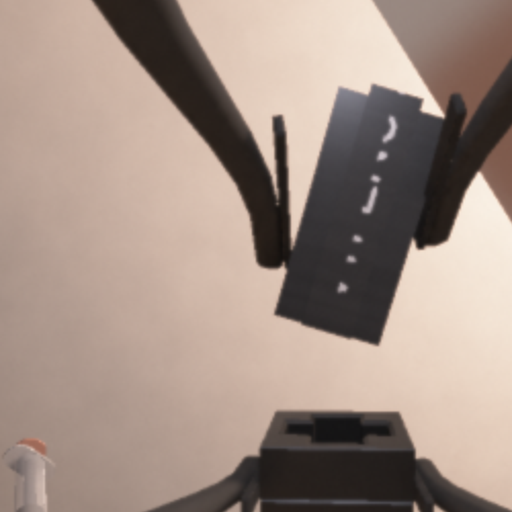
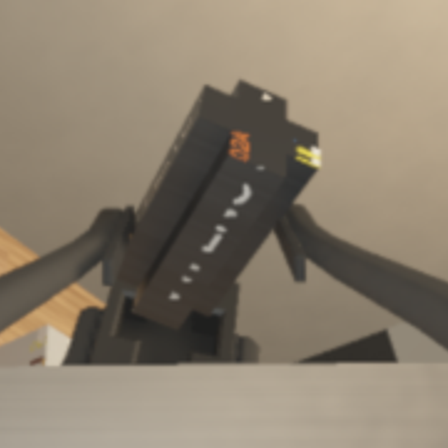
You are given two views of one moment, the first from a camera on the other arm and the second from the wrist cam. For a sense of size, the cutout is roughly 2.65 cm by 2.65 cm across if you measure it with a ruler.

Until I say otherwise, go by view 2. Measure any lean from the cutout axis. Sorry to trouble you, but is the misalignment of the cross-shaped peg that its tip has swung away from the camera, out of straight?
No

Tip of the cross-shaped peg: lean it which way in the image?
Right

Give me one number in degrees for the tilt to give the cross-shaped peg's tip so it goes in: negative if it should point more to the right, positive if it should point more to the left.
-17°

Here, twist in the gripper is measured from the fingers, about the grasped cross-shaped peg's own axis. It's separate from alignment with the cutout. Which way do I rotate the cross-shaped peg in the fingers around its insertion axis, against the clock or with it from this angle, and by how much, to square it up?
Against the clock, 9°

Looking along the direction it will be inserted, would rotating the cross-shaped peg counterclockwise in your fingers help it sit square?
Yes

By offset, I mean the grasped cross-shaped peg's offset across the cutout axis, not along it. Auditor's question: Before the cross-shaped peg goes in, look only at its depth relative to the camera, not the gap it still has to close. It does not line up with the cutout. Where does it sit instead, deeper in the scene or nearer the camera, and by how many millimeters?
Nearer the camera, 5.3 mm

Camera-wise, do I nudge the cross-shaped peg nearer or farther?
farther

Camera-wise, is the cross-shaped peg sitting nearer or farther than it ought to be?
nearer

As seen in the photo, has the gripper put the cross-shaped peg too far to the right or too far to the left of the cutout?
It has put it too far to the left.

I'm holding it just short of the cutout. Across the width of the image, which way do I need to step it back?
To the right.

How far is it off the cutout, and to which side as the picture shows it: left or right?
2.9 mm to the left
